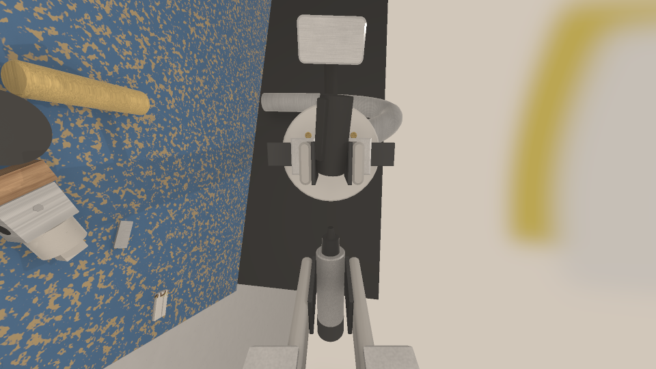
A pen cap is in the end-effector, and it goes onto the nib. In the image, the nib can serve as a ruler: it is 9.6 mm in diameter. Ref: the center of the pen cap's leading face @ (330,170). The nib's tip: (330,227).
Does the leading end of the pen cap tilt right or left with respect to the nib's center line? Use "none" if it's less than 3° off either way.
Left

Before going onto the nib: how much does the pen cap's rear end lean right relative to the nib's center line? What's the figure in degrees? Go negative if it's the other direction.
5

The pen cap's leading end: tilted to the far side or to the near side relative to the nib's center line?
Far side

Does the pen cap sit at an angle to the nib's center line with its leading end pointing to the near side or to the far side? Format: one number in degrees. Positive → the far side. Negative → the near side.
8

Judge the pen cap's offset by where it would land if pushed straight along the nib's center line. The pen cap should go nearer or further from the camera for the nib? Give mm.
Nearer, 4.4 mm.

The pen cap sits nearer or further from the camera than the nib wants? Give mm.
Further, 4.4 mm.

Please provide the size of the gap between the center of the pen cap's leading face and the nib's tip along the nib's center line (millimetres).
28.0

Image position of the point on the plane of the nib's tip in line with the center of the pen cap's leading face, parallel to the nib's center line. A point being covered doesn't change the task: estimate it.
(330,223)
